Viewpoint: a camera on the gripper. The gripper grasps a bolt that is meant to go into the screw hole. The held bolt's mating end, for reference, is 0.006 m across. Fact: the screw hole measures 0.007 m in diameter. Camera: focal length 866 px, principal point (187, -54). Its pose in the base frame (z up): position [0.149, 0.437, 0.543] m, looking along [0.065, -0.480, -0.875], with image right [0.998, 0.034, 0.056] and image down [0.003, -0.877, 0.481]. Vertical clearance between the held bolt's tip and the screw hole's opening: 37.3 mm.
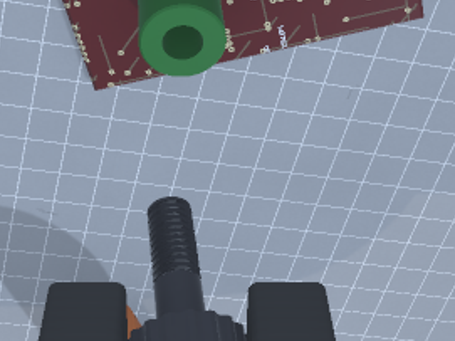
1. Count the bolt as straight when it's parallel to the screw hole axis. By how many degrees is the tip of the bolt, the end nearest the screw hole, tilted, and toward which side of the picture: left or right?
3° to the left
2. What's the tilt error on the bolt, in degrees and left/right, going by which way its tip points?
3° left
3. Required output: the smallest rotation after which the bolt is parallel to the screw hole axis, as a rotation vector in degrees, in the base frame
[-7, -4, 0]
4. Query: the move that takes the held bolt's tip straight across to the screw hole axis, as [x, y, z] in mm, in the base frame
[3.7, 0.3, 0.0]
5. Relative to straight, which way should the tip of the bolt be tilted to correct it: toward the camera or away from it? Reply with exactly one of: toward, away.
away
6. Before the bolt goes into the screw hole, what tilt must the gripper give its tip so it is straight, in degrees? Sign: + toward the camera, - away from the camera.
-7°
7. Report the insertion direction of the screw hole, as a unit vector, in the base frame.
[0.00, 0.00, -1.00]
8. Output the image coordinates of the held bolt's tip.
(168, 209)
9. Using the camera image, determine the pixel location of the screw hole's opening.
(182, 42)
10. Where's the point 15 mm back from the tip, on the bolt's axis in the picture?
(181, 316)
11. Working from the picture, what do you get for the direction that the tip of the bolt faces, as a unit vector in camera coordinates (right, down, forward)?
[-0.11, -0.58, 0.80]
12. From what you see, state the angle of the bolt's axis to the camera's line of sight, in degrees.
53°
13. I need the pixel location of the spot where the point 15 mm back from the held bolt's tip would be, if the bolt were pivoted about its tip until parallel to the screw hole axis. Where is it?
(173, 306)
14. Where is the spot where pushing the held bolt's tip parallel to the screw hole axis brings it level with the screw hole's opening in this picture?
(160, 44)
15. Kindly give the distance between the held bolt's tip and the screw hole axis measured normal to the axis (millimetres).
3.7 mm
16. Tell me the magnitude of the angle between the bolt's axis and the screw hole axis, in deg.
8°
